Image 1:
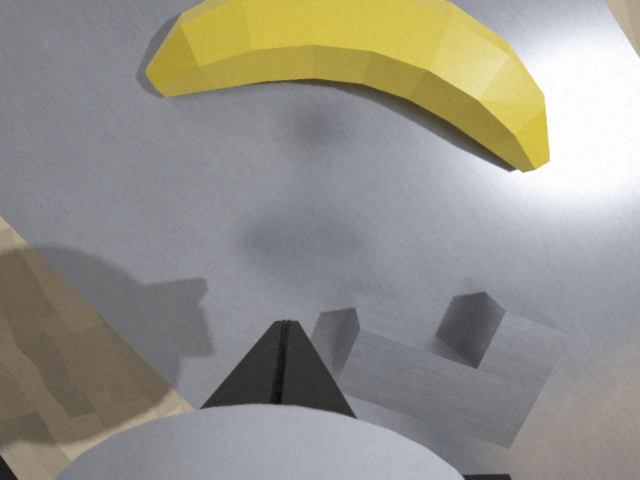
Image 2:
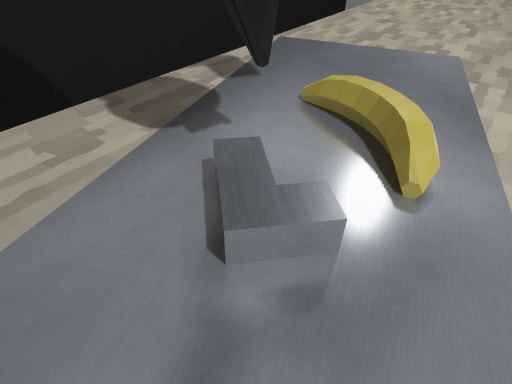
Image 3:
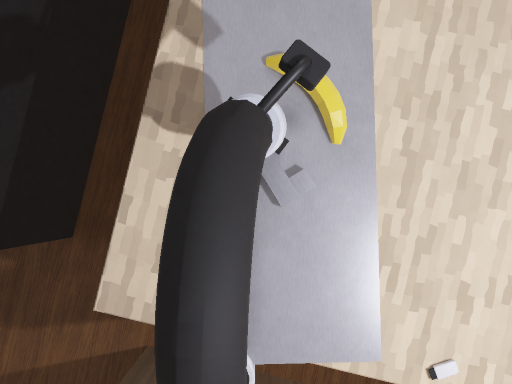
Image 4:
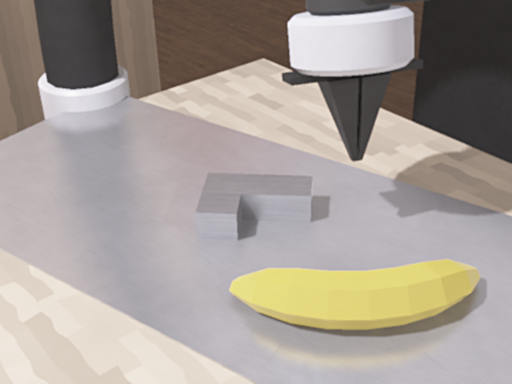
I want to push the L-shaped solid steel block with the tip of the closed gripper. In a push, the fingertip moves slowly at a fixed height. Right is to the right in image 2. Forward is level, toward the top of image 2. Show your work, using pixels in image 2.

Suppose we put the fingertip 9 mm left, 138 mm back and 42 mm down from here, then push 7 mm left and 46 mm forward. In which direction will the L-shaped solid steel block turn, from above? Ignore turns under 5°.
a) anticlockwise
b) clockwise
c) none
Center of mass: (259, 197)
Path: (240, 284) to (229, 207)
Looking along the push, its line passes 17 mm left of the center of mass.
Pushing on the left turns it clockwise.
Answer: b
